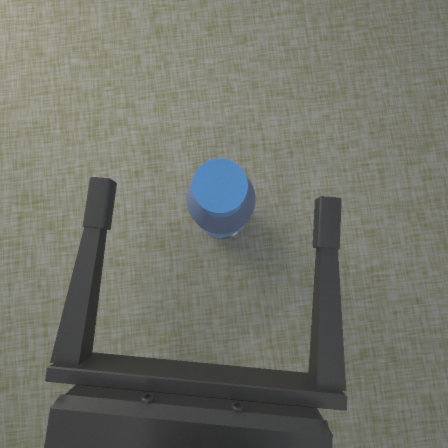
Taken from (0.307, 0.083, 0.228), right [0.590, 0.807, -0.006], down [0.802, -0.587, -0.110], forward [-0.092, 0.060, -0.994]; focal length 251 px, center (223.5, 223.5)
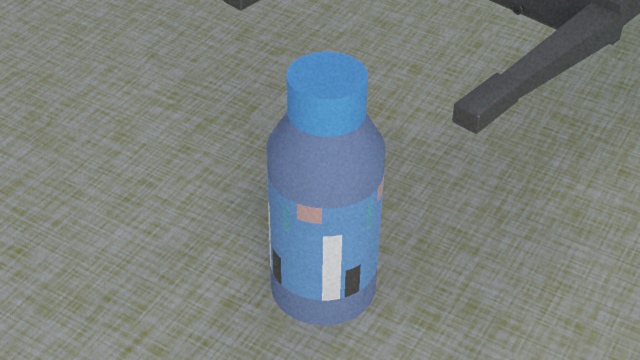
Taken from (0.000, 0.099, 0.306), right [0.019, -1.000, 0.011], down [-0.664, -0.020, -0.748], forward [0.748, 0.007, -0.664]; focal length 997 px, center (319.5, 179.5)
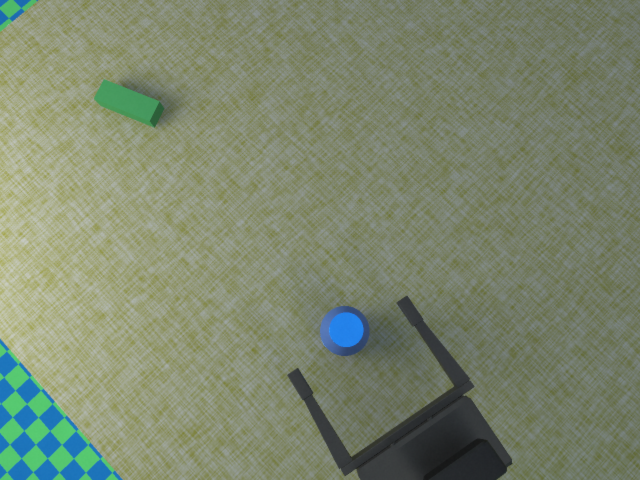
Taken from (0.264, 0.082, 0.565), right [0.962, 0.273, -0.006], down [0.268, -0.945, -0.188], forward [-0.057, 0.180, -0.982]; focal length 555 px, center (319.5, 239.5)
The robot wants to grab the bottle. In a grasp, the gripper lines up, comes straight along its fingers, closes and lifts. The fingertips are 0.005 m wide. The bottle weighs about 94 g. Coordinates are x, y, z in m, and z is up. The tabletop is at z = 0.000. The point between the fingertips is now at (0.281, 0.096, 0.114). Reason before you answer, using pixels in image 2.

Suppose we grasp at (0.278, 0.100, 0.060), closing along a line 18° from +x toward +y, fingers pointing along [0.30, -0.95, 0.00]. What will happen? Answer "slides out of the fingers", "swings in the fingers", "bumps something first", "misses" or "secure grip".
Open fingertips: (291, 102) and (365, 266)
Their height above the table: 0.060 m
Way in: clear.
The fingers overlap it by 0.021 m from their tips.
Width at the pads: 0.042 m
Once gripped, the pads press on it about 5° from head-on.
Weight: about 94 g
Center of mass: (324, 202)
The pads can hold that.
Answer: secure grip
